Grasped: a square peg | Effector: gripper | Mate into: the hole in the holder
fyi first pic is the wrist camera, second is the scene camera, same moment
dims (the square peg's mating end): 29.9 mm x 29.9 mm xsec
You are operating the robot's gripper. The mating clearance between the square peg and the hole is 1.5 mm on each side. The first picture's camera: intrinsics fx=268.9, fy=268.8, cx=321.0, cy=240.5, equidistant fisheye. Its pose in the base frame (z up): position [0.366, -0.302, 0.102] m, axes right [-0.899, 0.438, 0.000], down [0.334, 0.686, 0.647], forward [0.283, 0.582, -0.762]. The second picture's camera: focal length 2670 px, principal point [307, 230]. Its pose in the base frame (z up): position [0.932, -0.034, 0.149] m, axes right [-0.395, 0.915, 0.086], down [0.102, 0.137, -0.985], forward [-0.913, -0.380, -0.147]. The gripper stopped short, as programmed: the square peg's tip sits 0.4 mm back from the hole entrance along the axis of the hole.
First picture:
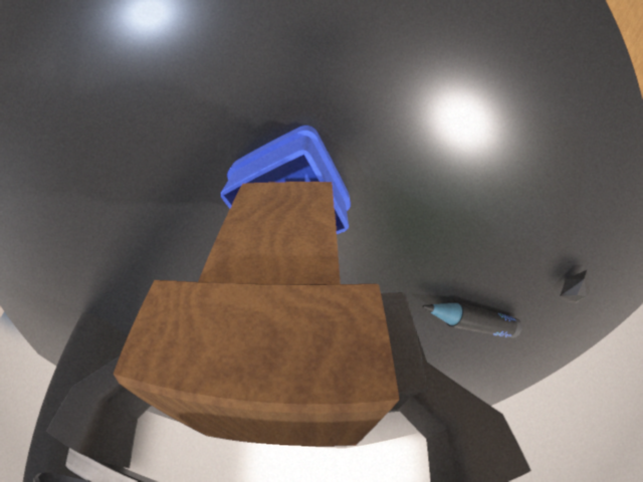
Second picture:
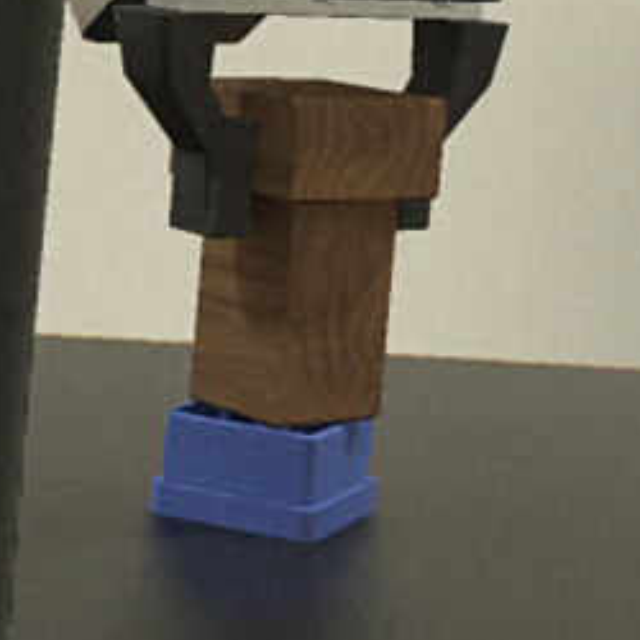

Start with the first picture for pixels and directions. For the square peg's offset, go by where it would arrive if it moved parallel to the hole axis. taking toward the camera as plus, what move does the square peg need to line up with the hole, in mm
+1.9 mm
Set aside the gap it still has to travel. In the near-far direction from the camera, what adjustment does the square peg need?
Move it nearer the camera.
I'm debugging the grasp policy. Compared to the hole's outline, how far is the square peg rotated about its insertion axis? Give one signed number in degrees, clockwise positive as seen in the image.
26.0°
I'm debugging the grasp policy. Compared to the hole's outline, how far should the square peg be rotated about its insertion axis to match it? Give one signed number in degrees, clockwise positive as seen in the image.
-26.0°
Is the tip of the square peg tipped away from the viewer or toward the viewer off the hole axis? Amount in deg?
away, 0.7 degrees
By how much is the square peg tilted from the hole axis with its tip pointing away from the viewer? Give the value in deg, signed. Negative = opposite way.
0.7
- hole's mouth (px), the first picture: [285, 211]
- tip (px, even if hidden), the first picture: [289, 217]
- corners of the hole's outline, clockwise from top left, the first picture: [223, 195], [304, 153], [345, 228], [271, 255]
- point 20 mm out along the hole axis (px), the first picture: [278, 248]
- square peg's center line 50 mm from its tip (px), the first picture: [272, 341]
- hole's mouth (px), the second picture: [272, 410]
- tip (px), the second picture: [283, 410]
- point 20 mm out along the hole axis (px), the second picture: [279, 321]
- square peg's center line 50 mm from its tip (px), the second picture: [303, 186]
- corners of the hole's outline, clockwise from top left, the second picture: [172, 410], [235, 387], [368, 410], [310, 436]
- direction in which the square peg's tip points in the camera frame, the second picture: [-0.08, 0.99, 0.13]
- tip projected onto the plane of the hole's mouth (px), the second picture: [283, 412]
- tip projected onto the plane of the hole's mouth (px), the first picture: [289, 216]
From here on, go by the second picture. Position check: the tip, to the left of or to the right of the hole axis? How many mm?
right, 2.6 mm
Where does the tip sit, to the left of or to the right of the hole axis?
right
